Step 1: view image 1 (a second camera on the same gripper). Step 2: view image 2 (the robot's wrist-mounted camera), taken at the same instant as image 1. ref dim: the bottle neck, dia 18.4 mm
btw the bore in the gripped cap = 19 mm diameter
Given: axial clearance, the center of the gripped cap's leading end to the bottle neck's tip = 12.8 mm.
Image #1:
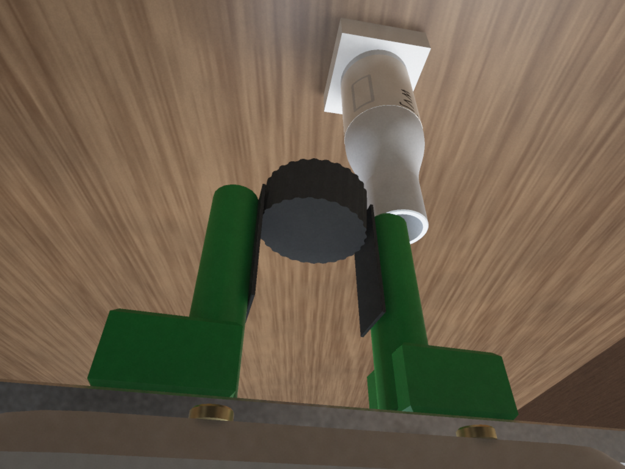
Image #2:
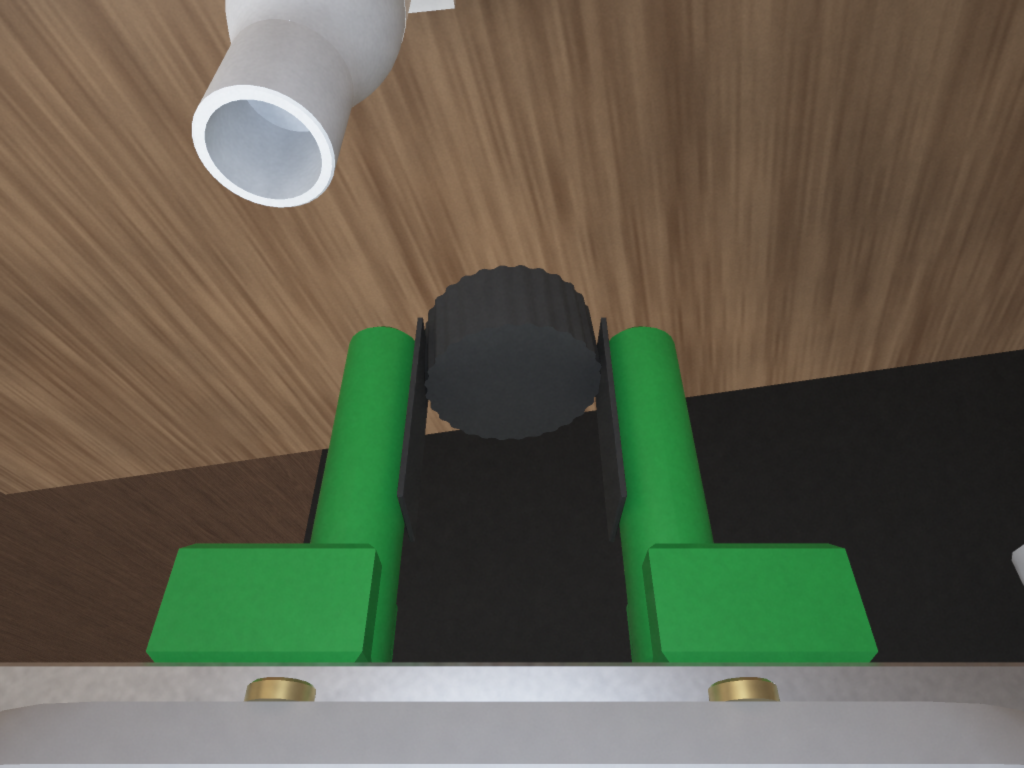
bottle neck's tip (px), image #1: (398, 230)
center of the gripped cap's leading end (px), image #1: (315, 196)
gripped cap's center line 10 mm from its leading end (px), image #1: (312, 229)
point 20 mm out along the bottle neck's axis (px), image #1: (407, 285)
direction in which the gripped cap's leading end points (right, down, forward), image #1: [0.08, -0.80, 0.60]
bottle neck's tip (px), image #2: (264, 152)
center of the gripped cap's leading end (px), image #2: (508, 329)
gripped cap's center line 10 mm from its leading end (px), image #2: (513, 381)
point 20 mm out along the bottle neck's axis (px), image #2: (225, 252)
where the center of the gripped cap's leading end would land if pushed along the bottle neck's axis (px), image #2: (508, 269)
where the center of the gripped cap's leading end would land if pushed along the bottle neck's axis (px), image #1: (315, 159)
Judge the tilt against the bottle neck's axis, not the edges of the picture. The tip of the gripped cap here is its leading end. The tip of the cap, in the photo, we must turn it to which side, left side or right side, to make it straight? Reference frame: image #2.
right
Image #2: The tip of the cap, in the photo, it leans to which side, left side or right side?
left
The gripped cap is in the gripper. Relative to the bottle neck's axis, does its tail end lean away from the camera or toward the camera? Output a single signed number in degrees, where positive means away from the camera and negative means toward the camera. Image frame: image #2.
-4
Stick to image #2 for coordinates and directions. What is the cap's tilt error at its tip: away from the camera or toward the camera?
The tip is off by 4° away from the camera.
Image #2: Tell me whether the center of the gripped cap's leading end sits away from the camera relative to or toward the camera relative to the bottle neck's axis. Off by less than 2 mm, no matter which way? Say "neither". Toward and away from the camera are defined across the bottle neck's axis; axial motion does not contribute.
away
